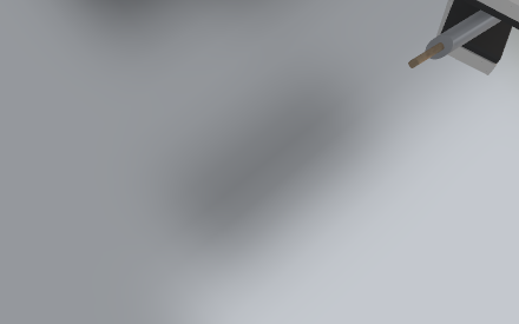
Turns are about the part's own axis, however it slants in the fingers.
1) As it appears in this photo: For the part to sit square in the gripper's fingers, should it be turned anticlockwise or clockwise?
Anticlockwise

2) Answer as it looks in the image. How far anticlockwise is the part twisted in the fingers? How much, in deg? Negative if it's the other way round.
-15

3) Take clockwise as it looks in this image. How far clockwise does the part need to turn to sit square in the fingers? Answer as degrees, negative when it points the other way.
-15
